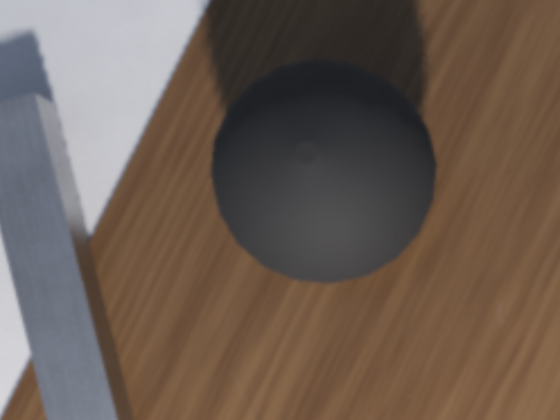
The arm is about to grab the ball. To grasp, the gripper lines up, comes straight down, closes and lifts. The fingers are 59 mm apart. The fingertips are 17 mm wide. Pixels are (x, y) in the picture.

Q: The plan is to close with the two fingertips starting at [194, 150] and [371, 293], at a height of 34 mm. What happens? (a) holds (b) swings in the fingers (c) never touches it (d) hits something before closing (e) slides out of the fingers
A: a
